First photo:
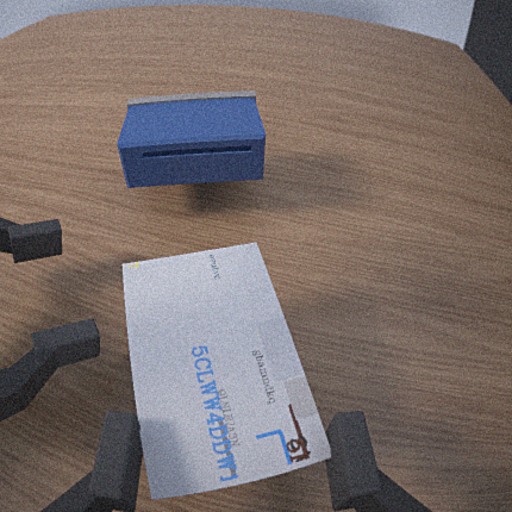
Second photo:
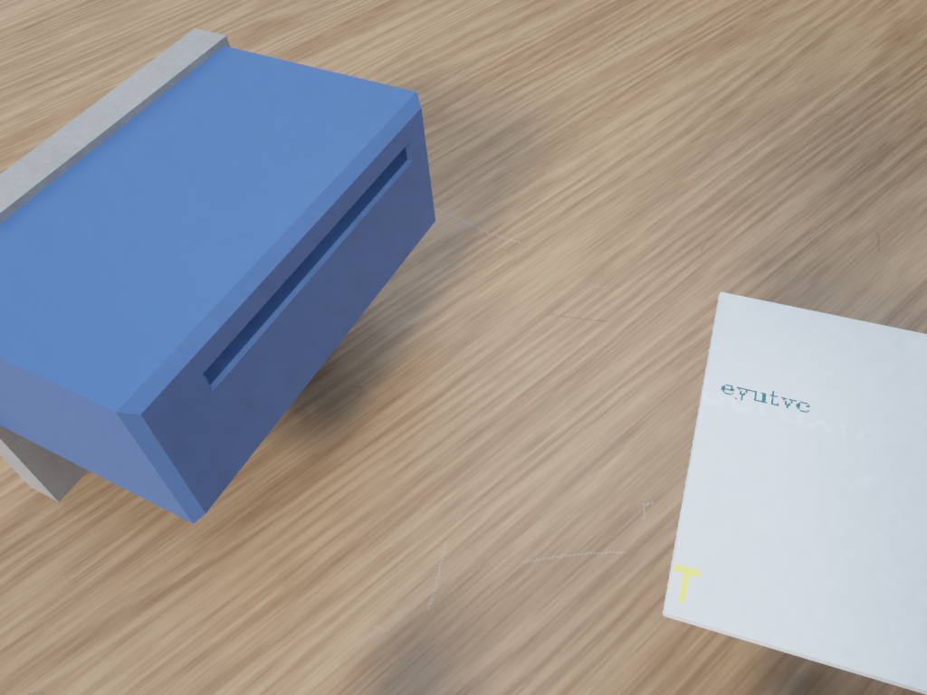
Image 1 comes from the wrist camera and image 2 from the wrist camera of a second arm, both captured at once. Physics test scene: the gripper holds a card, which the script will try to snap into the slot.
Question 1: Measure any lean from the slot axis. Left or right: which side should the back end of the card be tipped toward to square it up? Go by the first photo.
Left

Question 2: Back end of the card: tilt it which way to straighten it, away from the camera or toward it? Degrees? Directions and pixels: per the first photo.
Toward the camera, 2°

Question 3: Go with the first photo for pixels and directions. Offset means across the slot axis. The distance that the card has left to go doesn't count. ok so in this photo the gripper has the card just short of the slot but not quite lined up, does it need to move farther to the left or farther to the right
farther to the right

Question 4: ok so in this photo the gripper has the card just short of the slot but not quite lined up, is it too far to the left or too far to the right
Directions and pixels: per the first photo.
too far to the left

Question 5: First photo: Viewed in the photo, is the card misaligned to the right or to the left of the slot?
Left

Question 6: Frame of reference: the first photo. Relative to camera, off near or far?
Far

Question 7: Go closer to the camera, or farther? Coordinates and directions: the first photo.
Closer.

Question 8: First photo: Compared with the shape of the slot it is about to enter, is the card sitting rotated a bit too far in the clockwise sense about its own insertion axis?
Yes

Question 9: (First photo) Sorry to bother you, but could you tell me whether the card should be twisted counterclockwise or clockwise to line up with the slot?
Counterclockwise

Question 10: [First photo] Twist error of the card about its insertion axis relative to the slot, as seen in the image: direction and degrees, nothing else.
clockwise 2°
